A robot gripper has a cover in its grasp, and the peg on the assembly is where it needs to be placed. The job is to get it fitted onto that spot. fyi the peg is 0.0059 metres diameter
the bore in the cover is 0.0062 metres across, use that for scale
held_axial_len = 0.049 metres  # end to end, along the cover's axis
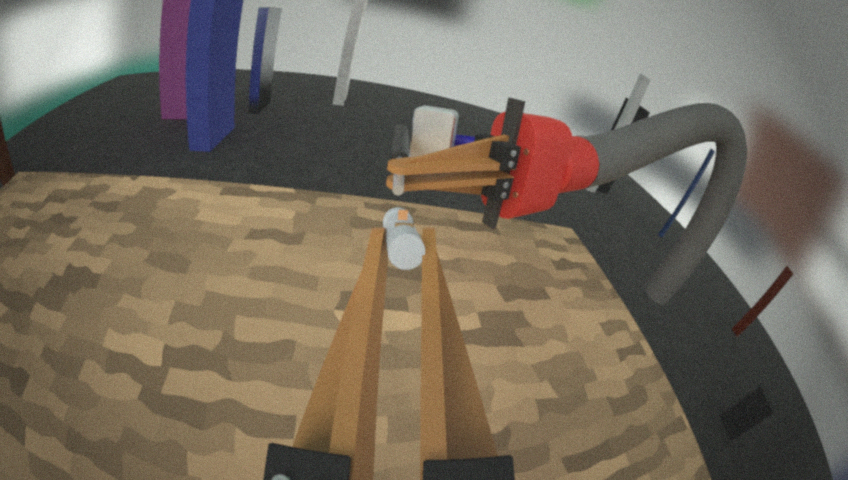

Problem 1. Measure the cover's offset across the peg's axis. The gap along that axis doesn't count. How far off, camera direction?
4.5 mm too far from the camera.

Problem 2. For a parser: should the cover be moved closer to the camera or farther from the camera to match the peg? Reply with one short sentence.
It should be moved closer to the camera.

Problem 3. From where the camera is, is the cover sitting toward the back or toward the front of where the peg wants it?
back

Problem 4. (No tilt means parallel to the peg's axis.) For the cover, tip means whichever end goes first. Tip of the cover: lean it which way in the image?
Right

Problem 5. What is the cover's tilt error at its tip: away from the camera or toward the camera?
The tip is off by 18.4° away from the camera.
